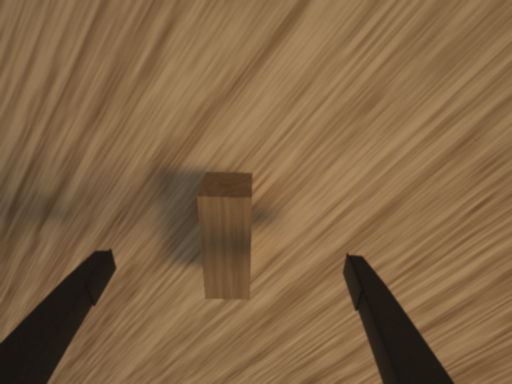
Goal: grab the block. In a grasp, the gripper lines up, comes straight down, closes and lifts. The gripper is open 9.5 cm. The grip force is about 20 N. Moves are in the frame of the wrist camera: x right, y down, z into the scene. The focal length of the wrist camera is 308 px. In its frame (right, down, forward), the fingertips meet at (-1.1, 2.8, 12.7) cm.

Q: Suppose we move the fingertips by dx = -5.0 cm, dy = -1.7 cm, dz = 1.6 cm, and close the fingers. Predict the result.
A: A finger hits the block on the way in.
